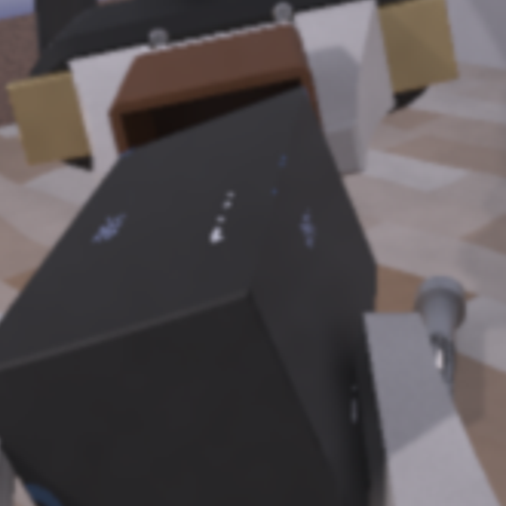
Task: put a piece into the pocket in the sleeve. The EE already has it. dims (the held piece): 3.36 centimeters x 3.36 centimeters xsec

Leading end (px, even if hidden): (249, 208)
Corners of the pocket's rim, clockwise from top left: (119, 113), (300, 76), (333, 246), (160, 279)
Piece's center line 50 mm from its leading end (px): (202, 353)
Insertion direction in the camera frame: [0.03, -0.19, 0.98]
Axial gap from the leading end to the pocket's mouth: 19.8 mm
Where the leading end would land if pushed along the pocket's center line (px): (248, 172)
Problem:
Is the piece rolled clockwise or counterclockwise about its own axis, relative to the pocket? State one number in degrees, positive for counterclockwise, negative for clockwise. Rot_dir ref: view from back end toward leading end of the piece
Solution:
11.1
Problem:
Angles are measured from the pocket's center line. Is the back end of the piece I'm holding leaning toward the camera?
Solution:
No.
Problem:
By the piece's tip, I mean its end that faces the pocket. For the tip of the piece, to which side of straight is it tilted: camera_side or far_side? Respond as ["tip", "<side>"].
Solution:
["tip", "camera_side"]
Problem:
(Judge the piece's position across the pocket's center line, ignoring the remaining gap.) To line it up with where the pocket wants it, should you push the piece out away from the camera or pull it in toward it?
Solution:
Push out
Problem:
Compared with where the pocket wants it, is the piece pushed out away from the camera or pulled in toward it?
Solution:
Pulled in
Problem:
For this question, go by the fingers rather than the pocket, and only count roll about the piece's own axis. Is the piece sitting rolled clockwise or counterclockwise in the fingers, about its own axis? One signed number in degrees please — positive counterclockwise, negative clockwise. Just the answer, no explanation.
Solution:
23.7
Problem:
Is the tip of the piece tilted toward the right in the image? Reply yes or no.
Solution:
yes
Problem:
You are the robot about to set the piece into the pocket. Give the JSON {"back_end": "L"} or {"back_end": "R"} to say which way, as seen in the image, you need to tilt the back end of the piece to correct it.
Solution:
{"back_end": "R"}
